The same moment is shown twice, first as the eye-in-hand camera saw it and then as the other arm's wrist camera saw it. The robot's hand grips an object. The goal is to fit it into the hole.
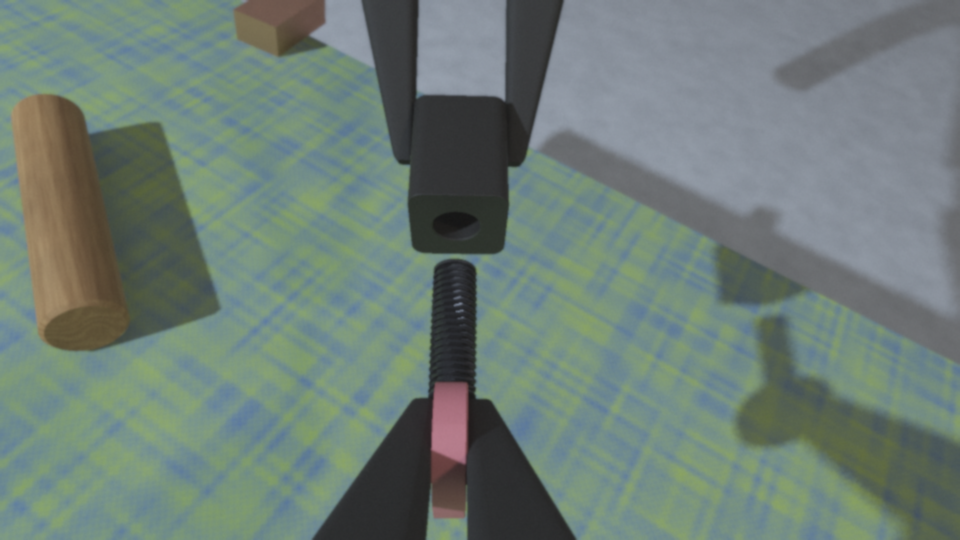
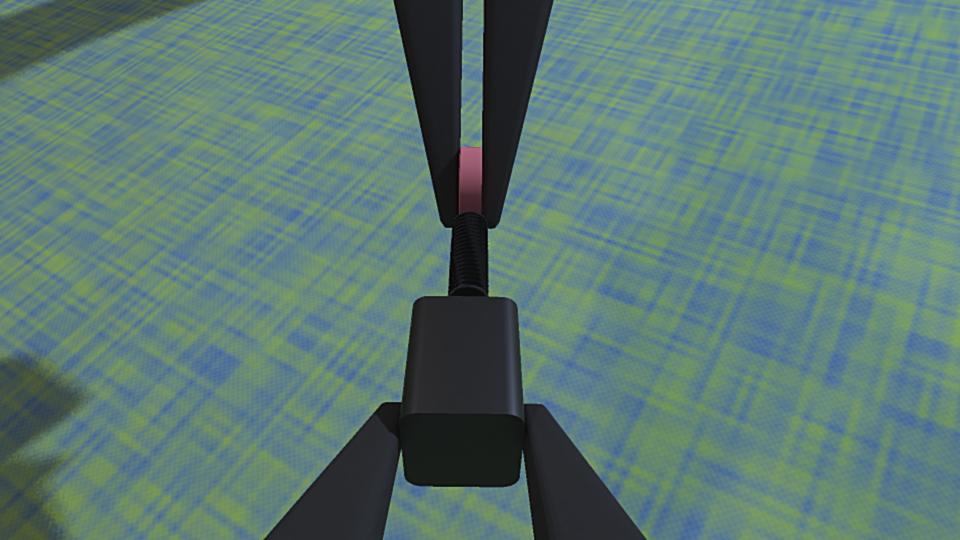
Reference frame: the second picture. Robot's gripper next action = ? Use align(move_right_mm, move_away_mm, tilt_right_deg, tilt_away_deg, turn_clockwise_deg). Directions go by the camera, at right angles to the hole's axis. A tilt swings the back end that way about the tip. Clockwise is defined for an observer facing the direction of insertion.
align(-0.1, -0.4, 0, 0, 0)

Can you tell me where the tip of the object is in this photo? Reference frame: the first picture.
[455, 269]

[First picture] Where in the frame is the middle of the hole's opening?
[456, 226]

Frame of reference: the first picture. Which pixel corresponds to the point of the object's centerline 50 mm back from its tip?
[449, 500]

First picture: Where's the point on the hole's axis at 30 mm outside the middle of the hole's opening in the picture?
[453, 344]

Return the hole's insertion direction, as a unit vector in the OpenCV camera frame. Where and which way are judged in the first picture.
[0.00, -0.85, 0.52]

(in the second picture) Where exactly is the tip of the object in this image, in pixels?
[468, 301]

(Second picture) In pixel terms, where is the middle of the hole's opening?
[467, 334]

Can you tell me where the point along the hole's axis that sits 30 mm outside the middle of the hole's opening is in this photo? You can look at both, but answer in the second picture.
[468, 250]

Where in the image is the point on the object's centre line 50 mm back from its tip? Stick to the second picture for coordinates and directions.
[470, 184]

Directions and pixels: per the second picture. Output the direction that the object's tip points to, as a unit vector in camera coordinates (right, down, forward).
[0.00, 0.65, -0.76]

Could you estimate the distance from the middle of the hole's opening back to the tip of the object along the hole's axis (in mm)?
11 mm

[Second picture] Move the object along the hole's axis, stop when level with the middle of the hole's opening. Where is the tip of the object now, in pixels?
[467, 336]

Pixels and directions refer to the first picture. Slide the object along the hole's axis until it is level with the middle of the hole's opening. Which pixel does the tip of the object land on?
[456, 227]
